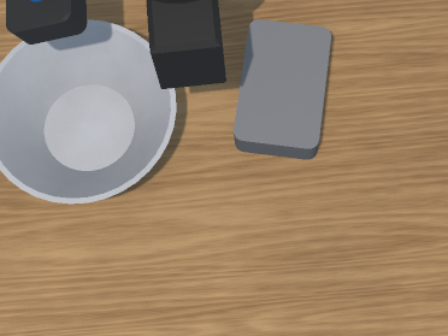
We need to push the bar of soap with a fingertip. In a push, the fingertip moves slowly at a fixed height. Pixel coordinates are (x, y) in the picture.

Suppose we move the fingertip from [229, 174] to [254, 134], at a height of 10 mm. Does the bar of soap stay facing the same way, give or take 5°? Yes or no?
Yes
